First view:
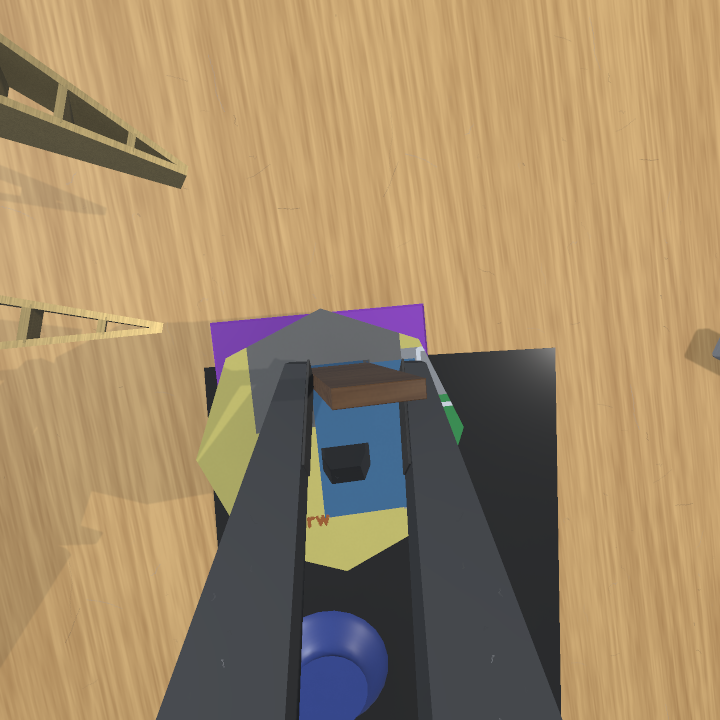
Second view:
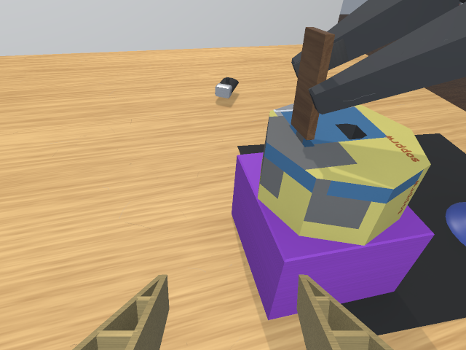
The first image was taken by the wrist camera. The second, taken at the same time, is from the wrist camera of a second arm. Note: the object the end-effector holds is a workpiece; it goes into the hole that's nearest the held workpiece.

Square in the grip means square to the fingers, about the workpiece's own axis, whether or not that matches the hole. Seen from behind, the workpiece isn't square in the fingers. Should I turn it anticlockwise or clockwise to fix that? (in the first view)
clockwise

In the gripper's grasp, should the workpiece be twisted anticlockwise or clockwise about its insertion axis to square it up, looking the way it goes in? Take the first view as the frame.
Clockwise

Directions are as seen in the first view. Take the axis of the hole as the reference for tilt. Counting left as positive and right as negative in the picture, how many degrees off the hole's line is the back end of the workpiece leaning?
-7.1°
